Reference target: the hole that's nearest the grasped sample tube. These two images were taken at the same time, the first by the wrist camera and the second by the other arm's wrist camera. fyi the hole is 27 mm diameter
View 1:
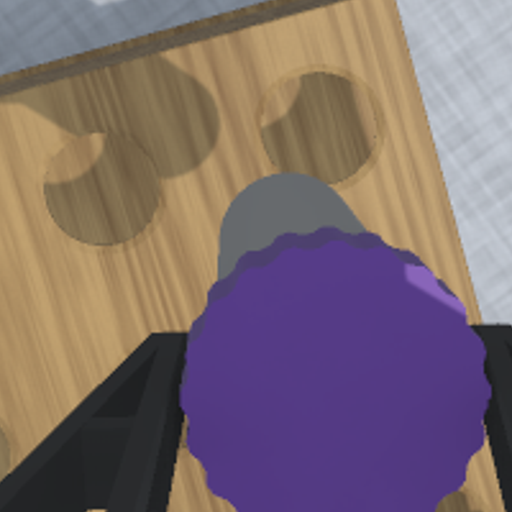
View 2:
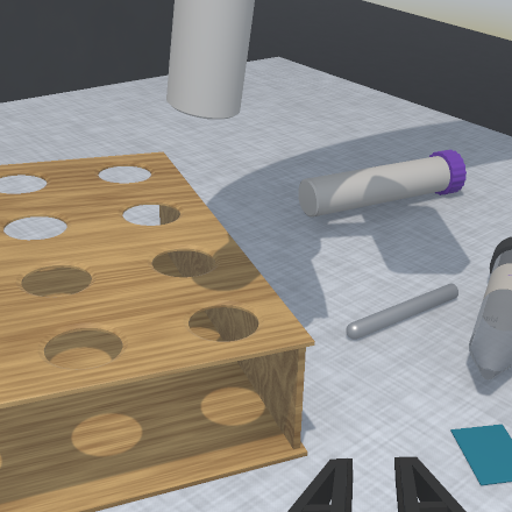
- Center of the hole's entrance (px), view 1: [319, 130]
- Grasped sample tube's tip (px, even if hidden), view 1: [288, 240]
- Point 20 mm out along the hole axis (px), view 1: [321, 145]
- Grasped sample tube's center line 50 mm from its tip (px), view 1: [301, 283]
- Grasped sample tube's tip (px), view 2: [203, 107]
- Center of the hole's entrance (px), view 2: [223, 320]
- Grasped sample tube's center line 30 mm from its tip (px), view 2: [213, 17]
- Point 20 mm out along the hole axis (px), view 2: [223, 275]
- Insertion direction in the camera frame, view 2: [-0.09, 0.84, 0.53]
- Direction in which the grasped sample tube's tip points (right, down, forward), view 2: [-0.21, 0.82, 0.53]
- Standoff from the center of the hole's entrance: 81 mm
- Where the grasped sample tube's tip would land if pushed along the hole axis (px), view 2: [206, 310]
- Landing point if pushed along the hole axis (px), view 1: [285, 156]
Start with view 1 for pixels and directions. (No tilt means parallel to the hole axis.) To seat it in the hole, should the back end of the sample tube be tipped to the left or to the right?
left
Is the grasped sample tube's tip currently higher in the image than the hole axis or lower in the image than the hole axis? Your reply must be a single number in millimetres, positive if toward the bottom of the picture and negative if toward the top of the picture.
6
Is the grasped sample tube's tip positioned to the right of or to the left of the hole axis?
Left
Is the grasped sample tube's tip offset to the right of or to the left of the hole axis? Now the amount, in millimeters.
Left, 8 mm
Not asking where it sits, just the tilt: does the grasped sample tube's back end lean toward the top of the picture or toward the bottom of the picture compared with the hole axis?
Up
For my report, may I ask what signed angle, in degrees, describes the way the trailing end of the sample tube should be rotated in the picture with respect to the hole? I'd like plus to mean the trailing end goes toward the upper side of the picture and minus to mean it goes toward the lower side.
-7°
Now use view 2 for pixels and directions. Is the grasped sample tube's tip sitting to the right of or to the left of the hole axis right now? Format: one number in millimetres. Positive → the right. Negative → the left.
-7
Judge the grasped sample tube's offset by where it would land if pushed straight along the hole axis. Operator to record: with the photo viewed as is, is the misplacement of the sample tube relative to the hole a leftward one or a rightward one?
Leftward
